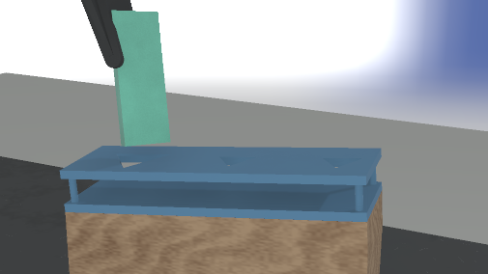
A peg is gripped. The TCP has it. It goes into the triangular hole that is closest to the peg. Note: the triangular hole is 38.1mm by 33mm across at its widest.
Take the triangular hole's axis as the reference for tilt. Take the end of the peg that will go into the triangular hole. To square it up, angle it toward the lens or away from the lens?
Away from the lens
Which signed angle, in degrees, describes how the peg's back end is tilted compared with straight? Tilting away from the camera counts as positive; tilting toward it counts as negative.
+13°
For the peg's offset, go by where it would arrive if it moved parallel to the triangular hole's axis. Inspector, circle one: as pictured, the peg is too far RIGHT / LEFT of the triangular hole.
Right
